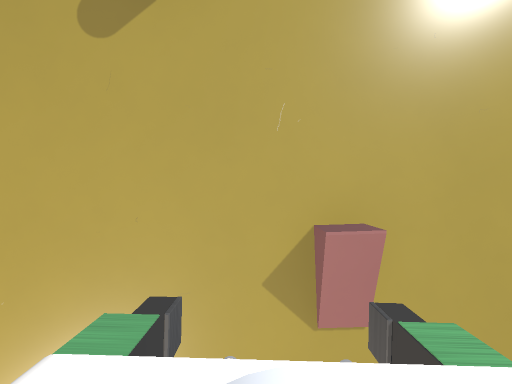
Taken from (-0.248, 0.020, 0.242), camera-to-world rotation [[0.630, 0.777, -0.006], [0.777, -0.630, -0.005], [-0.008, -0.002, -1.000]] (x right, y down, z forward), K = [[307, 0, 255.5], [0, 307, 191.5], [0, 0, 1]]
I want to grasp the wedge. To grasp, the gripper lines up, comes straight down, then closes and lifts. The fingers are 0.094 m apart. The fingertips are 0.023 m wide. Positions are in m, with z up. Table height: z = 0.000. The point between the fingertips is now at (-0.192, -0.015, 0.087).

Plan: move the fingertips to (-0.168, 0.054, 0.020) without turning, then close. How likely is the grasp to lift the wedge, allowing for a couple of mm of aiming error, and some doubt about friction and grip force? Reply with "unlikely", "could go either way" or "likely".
likely

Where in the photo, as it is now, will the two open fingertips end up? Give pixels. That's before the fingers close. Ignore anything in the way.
(299, 247) and (430, 250)

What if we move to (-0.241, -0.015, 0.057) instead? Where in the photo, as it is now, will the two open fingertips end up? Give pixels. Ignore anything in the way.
(142, 234) and (298, 239)

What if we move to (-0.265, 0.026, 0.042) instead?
(176, 164) and (321, 168)

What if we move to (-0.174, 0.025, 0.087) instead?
(265, 297) and (452, 302)

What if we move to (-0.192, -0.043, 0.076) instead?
(146, 343) and (320, 348)
